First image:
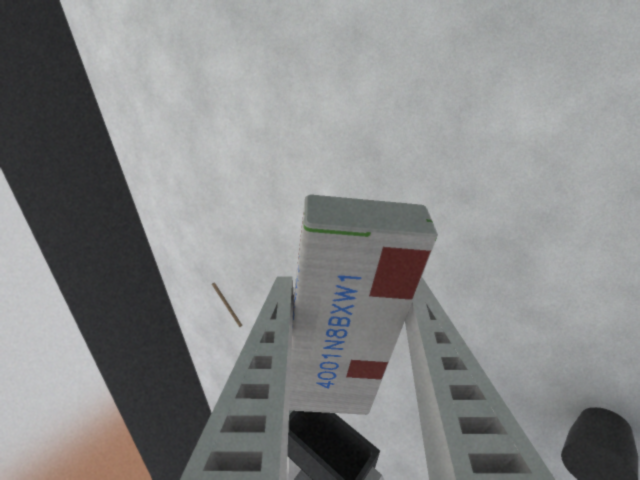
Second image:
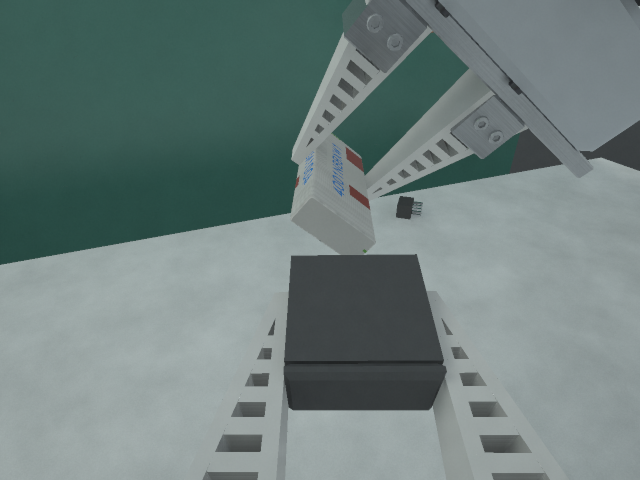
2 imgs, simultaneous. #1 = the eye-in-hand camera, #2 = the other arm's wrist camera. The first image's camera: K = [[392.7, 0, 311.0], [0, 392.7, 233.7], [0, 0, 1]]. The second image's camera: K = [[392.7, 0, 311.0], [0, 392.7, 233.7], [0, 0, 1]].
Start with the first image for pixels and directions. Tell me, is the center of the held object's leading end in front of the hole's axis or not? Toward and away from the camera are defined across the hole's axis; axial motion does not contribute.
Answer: No
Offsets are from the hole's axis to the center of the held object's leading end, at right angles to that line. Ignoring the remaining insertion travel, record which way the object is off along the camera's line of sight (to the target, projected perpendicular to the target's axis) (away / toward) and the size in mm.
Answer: Away, 5.6 mm
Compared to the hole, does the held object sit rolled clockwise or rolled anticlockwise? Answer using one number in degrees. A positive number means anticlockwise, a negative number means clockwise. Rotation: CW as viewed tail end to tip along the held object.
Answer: +40
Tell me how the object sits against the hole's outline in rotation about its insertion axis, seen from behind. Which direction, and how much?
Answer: Counterclockwise, 40 degrees
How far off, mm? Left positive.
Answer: 1.0 mm
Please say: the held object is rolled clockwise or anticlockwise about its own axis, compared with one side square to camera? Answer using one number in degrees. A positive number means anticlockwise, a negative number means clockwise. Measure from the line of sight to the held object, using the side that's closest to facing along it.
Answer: +14
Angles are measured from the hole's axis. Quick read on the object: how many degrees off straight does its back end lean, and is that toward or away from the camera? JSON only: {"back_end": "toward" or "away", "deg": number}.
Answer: {"back_end": "away", "deg": 7}
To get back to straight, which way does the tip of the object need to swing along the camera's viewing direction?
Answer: Away from the camera
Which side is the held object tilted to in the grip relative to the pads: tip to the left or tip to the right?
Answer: Left
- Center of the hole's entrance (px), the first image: (328, 438)
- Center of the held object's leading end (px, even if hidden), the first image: (325, 395)
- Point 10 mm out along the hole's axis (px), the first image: (328, 427)
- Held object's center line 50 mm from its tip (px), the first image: (353, 282)
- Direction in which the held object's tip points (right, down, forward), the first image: [-0.11, 0.78, 0.61]
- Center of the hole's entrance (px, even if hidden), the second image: (352, 275)
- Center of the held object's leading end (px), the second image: (333, 231)
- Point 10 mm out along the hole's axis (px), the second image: (350, 248)
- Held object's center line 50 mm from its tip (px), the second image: (332, 166)
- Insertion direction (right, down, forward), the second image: [-0.01, 0.68, -0.73]
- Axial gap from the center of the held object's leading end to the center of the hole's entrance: 21.2 mm
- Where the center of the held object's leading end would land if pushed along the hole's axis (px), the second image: (336, 285)
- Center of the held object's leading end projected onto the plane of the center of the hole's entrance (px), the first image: (325, 421)
